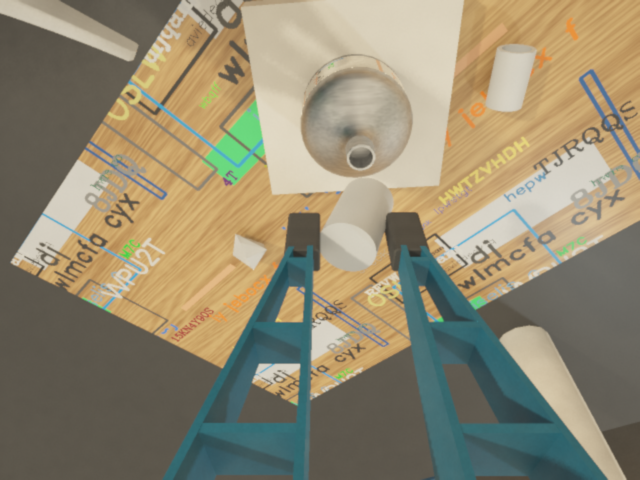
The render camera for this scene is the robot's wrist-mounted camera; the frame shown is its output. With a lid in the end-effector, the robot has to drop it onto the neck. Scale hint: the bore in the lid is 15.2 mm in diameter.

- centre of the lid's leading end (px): (367, 200)
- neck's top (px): (361, 158)
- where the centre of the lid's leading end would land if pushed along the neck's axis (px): (361, 156)
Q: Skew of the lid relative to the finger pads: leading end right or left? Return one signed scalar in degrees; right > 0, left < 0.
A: +18
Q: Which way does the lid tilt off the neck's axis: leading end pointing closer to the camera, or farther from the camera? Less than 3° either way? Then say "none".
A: farther
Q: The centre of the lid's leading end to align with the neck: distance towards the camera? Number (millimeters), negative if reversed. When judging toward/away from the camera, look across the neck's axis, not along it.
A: -0.8
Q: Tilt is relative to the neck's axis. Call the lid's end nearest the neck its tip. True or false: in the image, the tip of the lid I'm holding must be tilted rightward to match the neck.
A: False
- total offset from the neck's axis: 0.8 mm
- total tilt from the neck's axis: 18°
